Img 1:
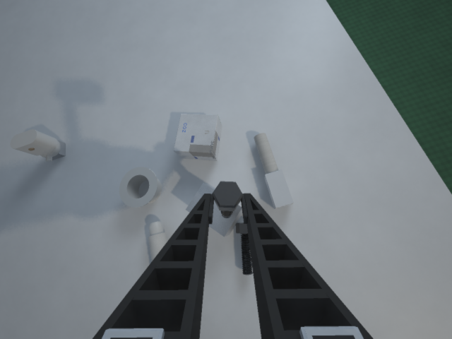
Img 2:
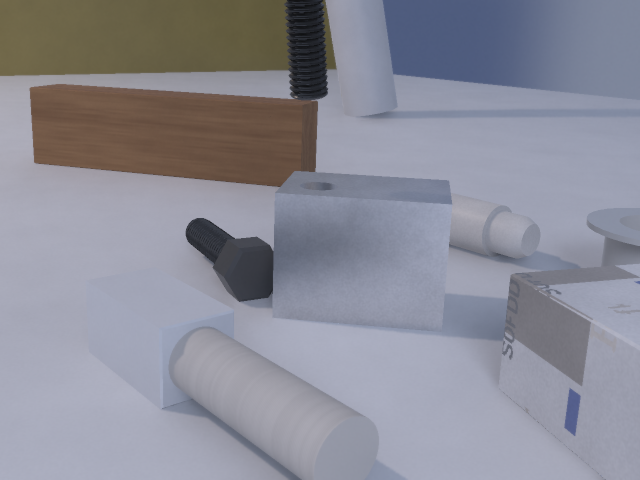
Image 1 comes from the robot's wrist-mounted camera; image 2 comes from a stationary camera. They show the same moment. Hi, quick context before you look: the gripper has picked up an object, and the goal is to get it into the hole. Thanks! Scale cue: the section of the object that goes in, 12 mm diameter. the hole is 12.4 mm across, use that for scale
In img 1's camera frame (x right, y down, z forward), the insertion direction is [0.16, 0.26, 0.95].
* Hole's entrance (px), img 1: [226, 212]
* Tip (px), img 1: [226, 210]
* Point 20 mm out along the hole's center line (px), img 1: [223, 211]
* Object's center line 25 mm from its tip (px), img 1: [227, 204]
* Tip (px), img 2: [309, 95]
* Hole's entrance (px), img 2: [319, 186]
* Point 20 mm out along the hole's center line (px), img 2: [321, 123]
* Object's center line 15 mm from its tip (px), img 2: [306, 46]
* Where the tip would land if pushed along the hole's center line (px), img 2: [306, 187]
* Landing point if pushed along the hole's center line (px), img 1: [230, 212]
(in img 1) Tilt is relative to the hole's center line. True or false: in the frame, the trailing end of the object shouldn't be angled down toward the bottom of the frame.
False
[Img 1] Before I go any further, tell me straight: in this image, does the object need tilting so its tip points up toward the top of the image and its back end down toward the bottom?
Yes
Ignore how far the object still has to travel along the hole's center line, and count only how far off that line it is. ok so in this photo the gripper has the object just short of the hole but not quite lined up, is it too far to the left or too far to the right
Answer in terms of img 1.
too far to the right
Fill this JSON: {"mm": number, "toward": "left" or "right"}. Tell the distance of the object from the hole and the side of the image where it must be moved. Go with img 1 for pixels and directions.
{"mm": 4.7, "toward": "left"}
